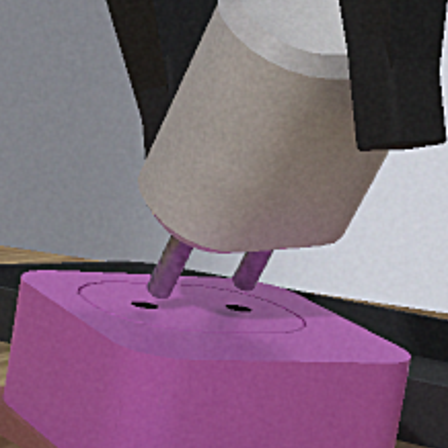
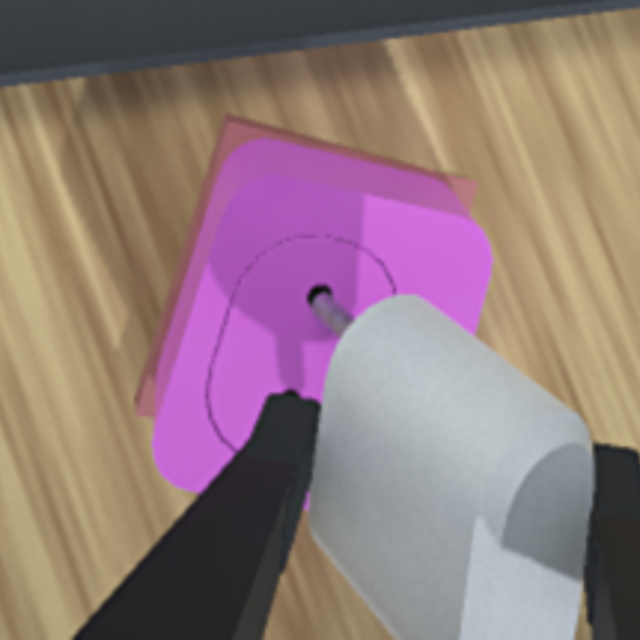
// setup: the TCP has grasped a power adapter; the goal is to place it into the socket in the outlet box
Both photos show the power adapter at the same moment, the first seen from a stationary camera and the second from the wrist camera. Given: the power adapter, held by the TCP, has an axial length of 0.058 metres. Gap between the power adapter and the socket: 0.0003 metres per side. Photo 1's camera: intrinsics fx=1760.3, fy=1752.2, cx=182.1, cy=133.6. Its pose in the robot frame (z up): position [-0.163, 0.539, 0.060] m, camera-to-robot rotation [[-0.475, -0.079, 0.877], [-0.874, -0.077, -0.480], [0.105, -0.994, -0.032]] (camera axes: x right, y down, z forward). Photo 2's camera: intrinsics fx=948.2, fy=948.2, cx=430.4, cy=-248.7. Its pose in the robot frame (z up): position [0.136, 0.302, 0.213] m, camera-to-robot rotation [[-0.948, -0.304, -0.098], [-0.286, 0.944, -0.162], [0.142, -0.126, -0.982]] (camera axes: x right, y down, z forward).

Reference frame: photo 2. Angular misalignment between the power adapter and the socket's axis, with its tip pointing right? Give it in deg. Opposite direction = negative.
-23

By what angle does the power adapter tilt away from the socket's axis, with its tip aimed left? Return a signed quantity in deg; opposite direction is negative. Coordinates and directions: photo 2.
23

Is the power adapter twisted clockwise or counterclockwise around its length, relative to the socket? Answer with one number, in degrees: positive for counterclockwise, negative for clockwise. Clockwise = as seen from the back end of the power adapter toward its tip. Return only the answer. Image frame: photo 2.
11

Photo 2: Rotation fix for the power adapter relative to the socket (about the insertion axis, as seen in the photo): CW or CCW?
CW

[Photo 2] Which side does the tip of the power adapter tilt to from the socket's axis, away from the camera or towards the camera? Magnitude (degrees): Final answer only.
13 deg towards

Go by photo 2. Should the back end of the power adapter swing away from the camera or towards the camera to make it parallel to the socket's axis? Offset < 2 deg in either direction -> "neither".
Towards

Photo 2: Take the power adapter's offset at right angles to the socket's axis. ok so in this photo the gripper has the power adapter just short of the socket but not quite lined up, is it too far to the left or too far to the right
too far to the right

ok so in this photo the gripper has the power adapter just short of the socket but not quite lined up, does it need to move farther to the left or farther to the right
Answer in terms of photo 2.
farther to the left
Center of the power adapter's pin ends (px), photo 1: (200, 288)
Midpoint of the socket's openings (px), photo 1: (192, 306)
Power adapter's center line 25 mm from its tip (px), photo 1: (255, 179)
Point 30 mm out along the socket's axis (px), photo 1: (219, 141)
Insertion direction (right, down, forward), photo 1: [-0.16, 0.98, 0.13]
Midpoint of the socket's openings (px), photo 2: (304, 349)
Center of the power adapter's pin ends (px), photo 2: (311, 357)
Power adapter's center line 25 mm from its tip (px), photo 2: (395, 437)
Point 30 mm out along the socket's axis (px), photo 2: (326, 448)
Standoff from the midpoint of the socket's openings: 3.6 mm
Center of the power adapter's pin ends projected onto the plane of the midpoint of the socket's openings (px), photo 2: (309, 347)
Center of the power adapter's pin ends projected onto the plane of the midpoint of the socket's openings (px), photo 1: (197, 308)

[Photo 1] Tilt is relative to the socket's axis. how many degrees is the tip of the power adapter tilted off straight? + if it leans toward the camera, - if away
-23°
